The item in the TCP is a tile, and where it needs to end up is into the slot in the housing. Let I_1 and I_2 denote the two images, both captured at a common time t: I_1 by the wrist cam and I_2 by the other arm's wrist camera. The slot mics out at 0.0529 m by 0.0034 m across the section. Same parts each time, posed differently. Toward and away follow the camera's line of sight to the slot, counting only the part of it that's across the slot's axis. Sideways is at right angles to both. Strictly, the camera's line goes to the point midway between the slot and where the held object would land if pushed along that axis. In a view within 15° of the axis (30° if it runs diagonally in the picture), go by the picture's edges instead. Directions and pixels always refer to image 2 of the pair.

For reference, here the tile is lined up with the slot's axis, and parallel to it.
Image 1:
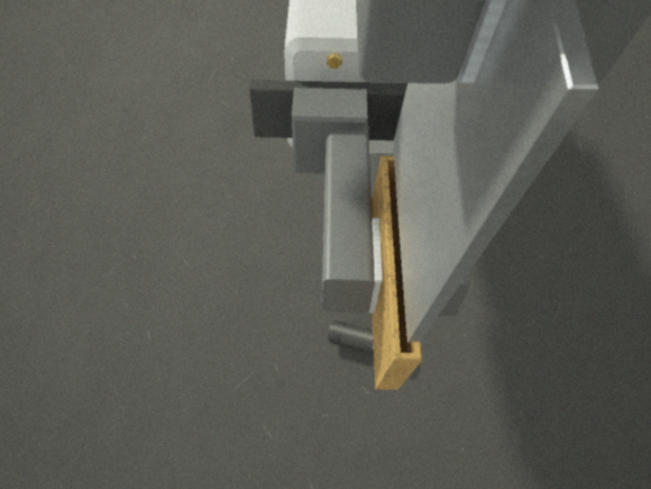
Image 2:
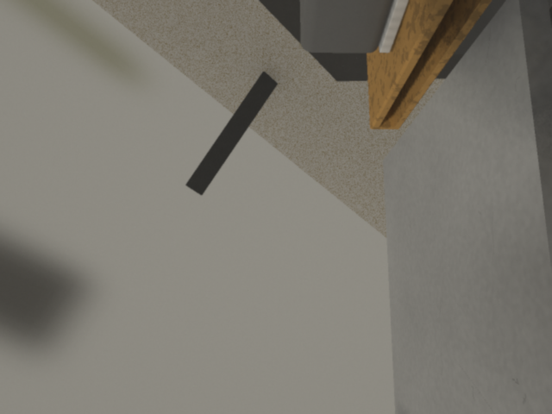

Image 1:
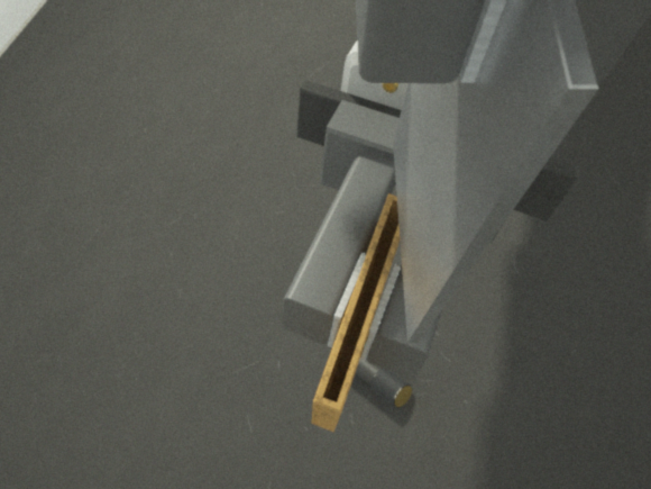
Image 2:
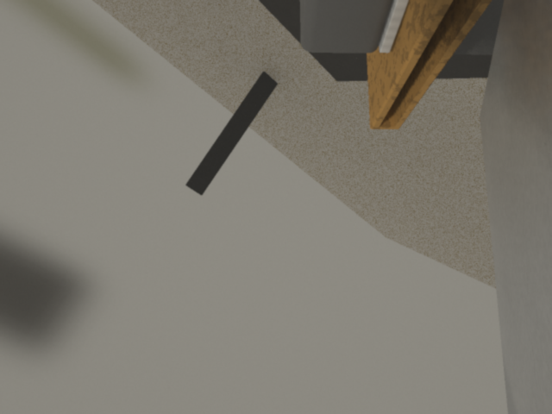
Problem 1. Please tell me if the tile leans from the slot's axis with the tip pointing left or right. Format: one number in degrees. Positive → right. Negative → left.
0

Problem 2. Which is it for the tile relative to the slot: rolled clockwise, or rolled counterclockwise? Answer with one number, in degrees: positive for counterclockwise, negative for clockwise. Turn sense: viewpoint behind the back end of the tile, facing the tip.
20

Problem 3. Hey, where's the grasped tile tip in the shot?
[509, 29]

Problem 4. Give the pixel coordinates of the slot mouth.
[427, 62]

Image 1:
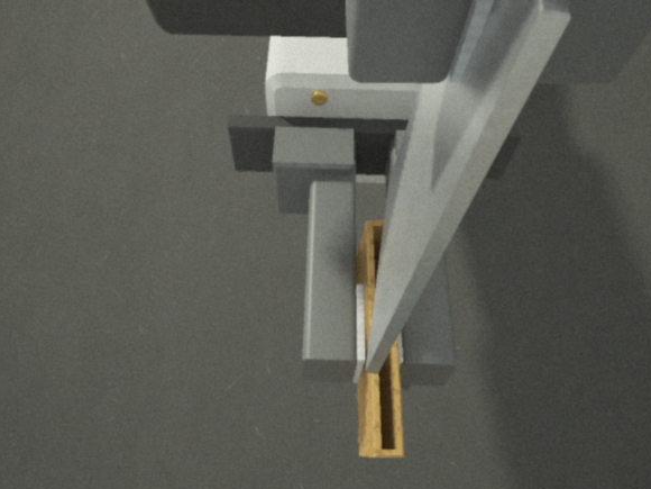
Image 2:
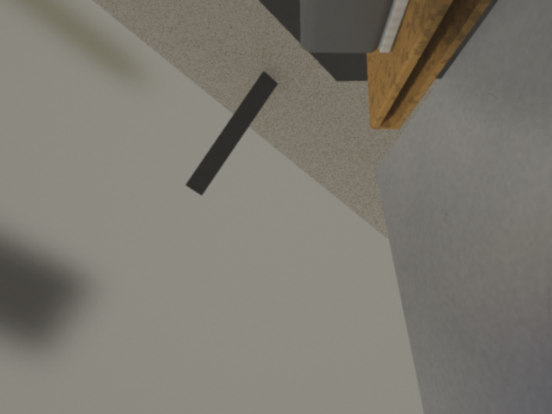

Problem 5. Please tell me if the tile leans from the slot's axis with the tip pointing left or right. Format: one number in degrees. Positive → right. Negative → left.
-10

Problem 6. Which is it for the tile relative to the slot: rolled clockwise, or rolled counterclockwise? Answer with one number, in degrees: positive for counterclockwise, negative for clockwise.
-11

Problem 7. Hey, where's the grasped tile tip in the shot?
[463, 60]

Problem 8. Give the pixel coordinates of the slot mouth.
[427, 62]

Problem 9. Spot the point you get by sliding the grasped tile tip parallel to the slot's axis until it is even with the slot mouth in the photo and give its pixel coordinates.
[458, 7]

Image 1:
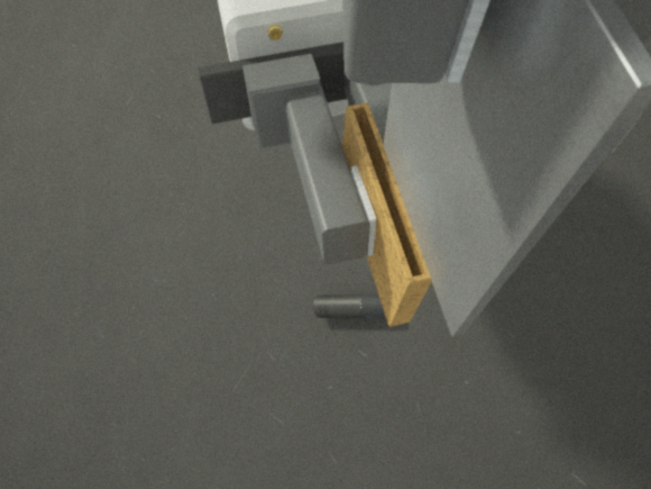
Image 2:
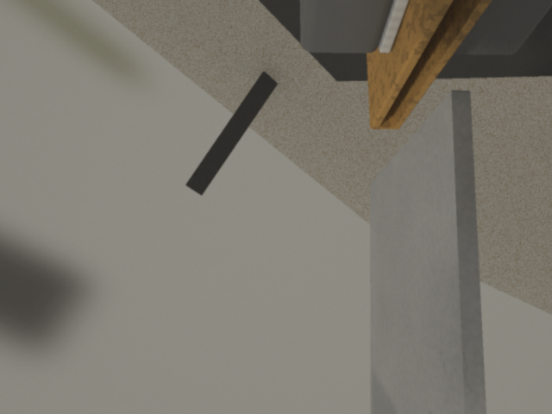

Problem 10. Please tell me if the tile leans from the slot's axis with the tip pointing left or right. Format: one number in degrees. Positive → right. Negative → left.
2

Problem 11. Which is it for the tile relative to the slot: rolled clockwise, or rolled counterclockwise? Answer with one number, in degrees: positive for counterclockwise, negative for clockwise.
-1

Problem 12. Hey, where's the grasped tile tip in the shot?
[404, 151]

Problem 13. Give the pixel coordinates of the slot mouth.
[427, 62]

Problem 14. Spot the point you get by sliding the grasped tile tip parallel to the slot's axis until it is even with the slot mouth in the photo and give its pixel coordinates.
[401, 113]
